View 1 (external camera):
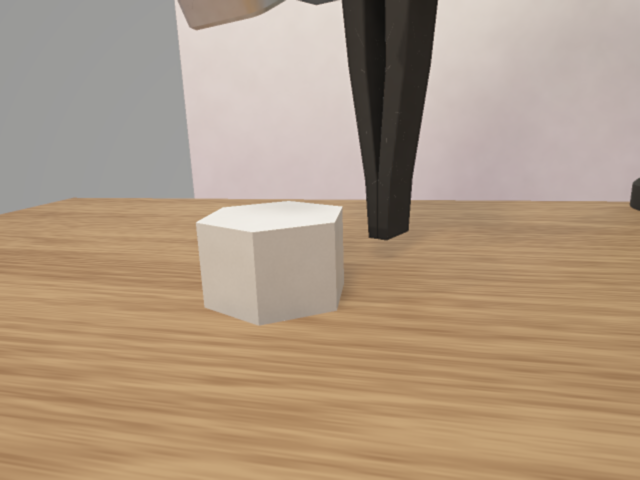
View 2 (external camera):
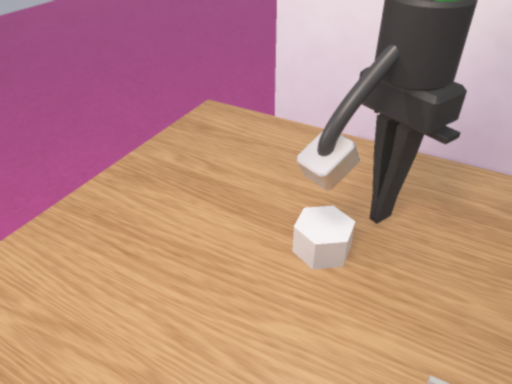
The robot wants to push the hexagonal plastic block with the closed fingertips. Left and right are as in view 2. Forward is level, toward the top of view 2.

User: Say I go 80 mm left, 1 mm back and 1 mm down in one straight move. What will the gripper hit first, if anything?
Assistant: The hexagonal plastic block
